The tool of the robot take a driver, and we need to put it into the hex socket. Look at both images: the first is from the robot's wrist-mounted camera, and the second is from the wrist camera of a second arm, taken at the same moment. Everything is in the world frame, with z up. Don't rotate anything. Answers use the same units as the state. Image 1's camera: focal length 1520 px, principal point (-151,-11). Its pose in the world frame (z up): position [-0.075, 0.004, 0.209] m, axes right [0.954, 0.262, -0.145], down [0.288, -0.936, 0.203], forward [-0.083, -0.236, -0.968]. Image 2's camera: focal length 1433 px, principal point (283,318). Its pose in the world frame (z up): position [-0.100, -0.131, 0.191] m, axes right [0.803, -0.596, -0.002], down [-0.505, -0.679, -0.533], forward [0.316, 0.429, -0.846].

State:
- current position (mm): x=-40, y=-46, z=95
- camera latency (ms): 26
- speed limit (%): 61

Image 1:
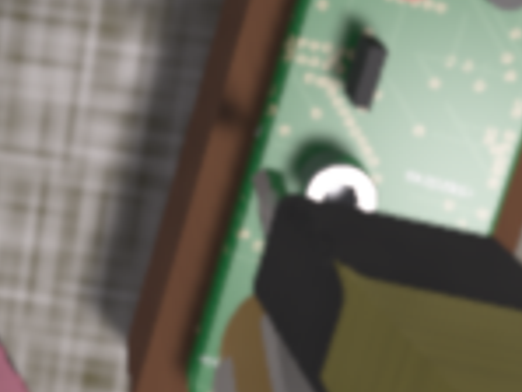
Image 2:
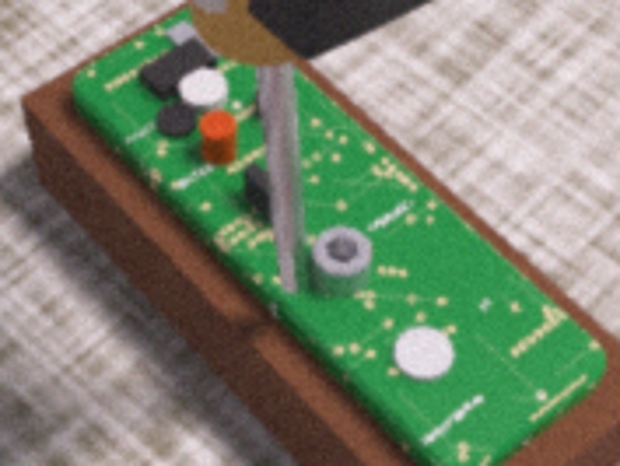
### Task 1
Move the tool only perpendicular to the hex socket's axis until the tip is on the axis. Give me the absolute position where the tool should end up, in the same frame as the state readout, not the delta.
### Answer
x=-31, y=-45, z=95

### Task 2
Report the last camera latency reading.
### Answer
26 ms
